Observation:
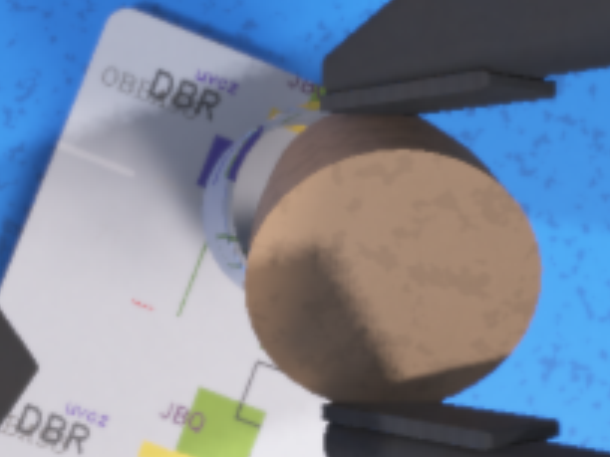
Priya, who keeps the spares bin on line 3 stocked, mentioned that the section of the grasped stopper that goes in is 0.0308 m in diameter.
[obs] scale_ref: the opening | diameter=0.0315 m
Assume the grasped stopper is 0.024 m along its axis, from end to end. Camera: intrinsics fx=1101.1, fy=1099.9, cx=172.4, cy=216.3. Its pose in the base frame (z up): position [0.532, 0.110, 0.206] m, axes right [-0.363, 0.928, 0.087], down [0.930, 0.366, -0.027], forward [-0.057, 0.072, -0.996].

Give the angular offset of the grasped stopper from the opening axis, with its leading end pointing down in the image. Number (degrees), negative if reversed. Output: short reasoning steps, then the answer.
Leading end at [367, 201]
20 mm back along its center line: [386, 270]
If it were straight, that would be at [414, 193]
The difference has a component of 76.4 px down in the image
At about 8.8 px/mm, that's 76.4 / 8.8 = 8.7 mm
Its rear end leans asin(8.7 / 20) = 26° that way, so its leading end points up in the image
Answer: -26
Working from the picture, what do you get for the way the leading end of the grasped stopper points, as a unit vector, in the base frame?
[-0.45, -0.04, -0.89]
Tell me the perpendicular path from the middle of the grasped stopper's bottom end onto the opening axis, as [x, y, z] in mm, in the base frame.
[-0.8, 1.8, 0.0]
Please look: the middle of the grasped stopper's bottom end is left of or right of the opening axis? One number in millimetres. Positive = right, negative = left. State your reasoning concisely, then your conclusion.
Leading end at [367, 201], opening at [330, 208]
Gap along the axis ≈ 29.5 mm
Pushed straight in, it lands at [318, 208]
Its miss has a component of 12.5 px left
Scale that way ≈ 6.25 px/mm
Offset = 12.5 / 6.25 = 2.0 mm
Answer: -2.0
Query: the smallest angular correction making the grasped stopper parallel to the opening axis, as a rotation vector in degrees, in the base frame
[2, -27, 0]
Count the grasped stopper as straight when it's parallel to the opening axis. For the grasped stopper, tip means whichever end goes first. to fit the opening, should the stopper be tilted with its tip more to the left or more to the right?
left
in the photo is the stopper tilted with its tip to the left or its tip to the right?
right
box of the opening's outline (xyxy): [232, 109, 427, 307]
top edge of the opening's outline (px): [330, 109]
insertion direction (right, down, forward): [-0.09, 0.03, 1.00]
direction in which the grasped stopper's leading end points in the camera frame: [0.05, -0.41, 0.91]
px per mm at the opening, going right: 6.2
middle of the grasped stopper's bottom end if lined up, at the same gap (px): [382, 200]
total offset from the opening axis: 2.0 mm
